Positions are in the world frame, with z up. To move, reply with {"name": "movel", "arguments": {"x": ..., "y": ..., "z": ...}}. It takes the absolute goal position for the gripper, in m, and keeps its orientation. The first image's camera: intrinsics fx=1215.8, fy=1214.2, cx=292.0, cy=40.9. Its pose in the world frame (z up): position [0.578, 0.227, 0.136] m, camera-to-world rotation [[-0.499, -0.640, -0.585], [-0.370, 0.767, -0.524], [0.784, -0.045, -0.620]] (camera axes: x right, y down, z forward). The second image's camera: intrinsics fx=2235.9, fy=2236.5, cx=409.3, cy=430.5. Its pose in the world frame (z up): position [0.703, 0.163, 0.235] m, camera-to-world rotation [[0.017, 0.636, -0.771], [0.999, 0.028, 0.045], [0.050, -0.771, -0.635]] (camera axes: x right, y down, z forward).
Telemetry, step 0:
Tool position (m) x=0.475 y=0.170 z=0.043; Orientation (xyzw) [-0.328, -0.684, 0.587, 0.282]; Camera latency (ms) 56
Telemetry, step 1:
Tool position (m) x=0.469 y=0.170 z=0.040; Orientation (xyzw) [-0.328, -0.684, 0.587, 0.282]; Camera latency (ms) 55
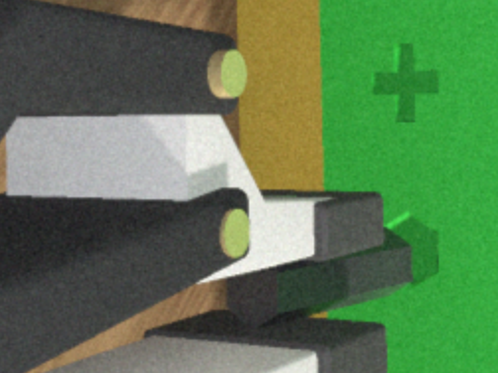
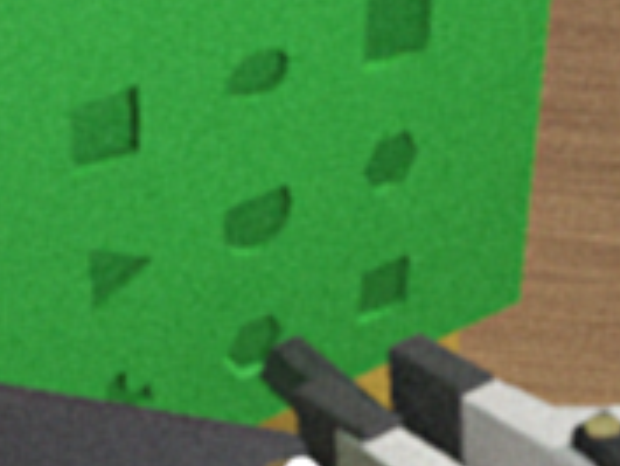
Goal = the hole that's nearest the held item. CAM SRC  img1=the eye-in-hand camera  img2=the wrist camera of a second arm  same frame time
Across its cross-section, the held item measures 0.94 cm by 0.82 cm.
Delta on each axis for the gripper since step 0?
x=-0.006 y=0.000 z=-0.003
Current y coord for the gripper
0.170
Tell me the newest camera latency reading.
55 ms
